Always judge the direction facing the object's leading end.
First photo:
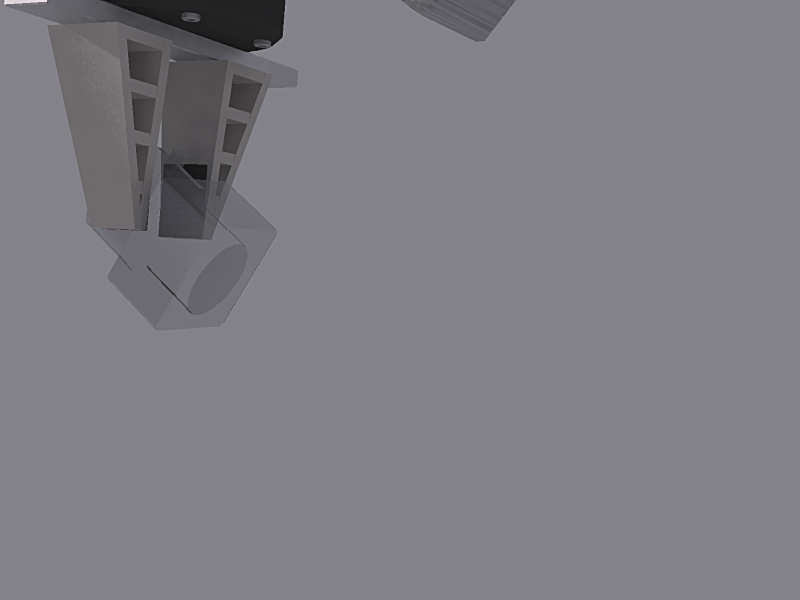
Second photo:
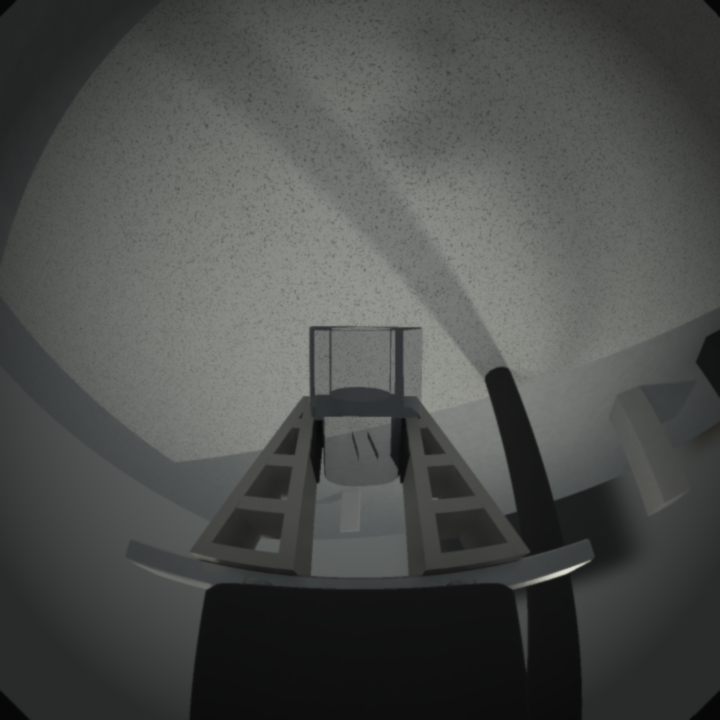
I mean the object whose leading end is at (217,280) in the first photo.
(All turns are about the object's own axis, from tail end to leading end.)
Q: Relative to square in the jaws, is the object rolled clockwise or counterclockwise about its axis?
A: counterclockwise

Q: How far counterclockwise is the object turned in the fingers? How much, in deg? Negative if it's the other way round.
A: 6
